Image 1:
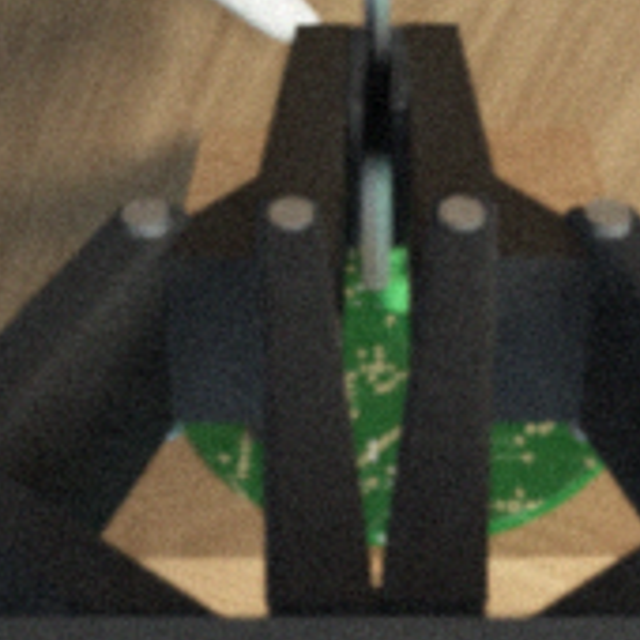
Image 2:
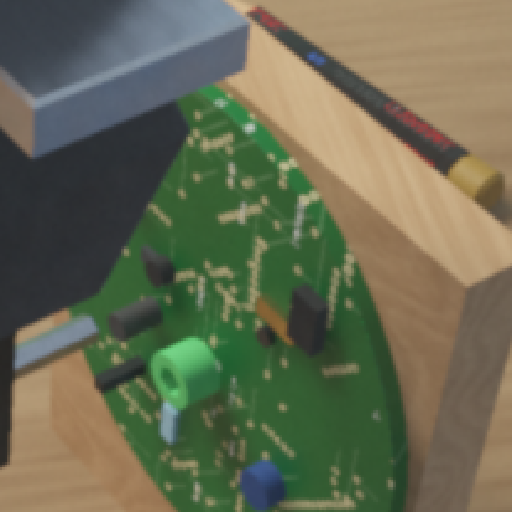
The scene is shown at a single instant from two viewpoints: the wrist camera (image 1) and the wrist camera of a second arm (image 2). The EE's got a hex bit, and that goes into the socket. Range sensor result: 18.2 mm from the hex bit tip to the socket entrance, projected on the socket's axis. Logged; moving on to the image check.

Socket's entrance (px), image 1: (400, 265)
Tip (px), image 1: (376, 282)
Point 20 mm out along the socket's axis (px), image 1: (401, 173)
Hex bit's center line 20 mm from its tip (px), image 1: (376, 174)
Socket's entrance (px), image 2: (169, 381)
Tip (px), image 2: (91, 327)
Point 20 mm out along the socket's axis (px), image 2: (58, 434)
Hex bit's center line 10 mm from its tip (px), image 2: (30, 355)
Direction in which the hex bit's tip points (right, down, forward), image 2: [0.83, -0.39, 0.40]
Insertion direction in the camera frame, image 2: [0.83, -0.39, 0.40]
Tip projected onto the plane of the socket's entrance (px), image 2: (198, 278)
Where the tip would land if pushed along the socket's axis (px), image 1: (376, 372)

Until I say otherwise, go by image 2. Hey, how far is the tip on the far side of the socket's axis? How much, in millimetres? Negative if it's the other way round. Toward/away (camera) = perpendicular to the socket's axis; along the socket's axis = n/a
-22.0

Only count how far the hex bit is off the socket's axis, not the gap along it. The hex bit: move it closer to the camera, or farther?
Farther

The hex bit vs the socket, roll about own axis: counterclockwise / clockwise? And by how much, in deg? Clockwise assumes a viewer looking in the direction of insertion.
Hard to tell from this view: probably between 7° clockwise and 29° counterclockwise. I'd look again from closer, or from another side.

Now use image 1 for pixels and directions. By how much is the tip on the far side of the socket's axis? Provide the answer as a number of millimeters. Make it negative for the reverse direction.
-24.6
